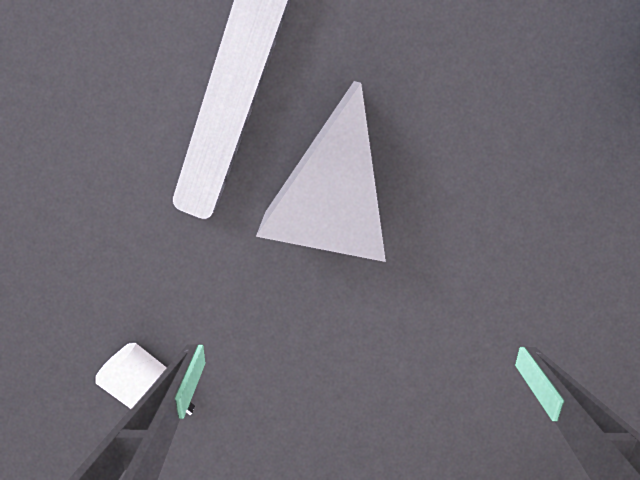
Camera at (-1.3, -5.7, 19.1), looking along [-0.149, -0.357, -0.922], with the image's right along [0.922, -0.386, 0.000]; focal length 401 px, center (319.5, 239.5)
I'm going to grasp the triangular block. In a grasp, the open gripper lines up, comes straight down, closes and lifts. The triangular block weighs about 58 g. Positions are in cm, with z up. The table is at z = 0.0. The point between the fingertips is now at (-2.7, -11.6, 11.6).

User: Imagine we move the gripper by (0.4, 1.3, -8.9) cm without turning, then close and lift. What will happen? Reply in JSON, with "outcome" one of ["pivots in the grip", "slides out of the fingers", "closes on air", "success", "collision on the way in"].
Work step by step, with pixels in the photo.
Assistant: Open fingertips: (254, 190) and (425, 191)
Their height above the table: 2.7 cm
Way in: clear.
The fingers overlap it by 0.6 cm from their tips.
Width at the pads: 3.8 cm
Once gripped, the pads press on it about 25° from head-on.
Weight: about 58 g
Center of mass: (332, 188), 0.2 cm horizontally from the middle of where it's gripped
The pads can hold that.
Answer: {"outcome": "success"}

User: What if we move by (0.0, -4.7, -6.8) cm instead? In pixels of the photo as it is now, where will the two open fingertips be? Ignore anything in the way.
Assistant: (300, 332) and (468, 333)

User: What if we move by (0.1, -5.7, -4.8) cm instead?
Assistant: (309, 382) and (493, 383)
